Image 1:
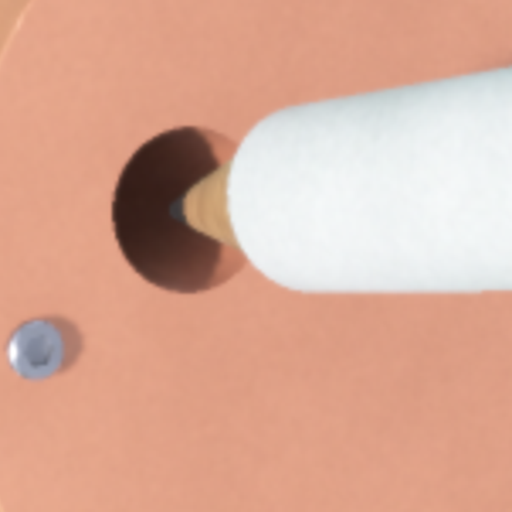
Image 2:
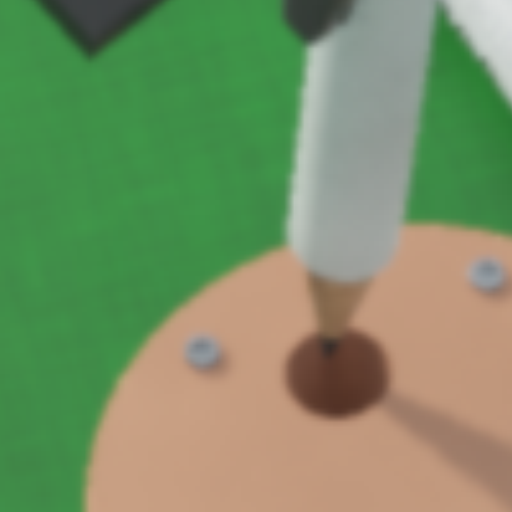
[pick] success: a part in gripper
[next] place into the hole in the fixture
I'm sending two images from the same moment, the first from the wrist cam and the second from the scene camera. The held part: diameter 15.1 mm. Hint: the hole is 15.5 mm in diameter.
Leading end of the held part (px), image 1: (176, 210)
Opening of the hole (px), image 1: (189, 209)
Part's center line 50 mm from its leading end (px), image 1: (460, 183)
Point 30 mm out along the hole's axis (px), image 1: (327, 238)
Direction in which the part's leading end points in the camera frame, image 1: [-0.36, 0.16, 0.92]
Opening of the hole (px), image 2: (337, 372)
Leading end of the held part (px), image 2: (327, 353)
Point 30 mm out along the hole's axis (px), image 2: (330, 249)
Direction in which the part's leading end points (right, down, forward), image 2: [-0.09, 0.41, 0.91]
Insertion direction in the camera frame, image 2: [0.03, 0.38, 0.93]
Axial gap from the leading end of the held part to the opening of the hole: 2.2 mm
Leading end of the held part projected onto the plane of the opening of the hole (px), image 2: (328, 362)
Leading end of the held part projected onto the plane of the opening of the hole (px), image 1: (167, 208)

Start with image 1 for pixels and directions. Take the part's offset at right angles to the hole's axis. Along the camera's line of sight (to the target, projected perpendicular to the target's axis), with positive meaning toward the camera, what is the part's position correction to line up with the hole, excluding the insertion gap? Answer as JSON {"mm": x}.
{"mm": -2.2}

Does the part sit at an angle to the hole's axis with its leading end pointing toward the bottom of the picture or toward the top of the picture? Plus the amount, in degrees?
Down, 7°

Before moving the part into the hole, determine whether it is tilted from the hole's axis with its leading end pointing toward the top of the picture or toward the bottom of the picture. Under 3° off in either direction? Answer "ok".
Down

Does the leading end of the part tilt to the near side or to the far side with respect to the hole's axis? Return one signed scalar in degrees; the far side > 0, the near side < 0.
-1

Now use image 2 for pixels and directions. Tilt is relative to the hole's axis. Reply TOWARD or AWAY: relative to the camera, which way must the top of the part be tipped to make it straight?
TOWARD

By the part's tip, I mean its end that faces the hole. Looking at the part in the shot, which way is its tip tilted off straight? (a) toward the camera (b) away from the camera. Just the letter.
a

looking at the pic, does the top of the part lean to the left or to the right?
right

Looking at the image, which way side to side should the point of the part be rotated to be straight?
Right
